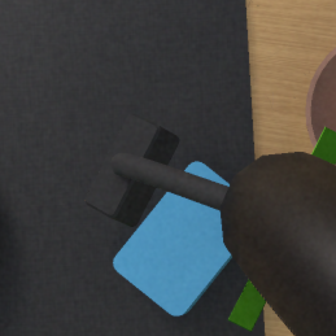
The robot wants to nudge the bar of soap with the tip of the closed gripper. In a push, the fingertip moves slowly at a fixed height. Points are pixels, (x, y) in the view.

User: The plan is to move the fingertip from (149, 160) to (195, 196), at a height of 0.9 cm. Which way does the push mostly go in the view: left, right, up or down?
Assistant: right

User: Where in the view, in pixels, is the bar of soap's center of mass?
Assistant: (188, 239)

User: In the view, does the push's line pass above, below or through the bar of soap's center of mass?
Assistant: Above it

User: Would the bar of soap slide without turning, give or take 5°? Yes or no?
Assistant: No
